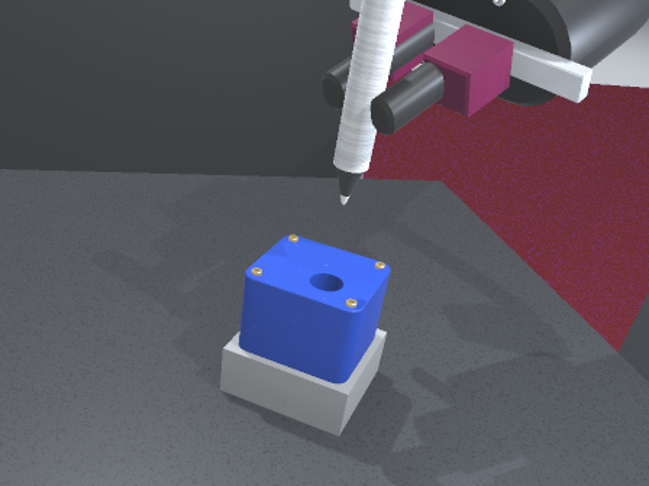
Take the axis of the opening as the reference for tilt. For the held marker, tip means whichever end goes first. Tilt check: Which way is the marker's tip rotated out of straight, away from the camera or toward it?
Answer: The tip is rotated 5° away from the camera.

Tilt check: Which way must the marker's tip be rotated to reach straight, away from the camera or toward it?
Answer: The tip must be rotated 5° toward the camera.

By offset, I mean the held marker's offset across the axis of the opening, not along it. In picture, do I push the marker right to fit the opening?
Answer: No

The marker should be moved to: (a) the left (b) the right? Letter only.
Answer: a

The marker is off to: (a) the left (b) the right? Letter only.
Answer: b
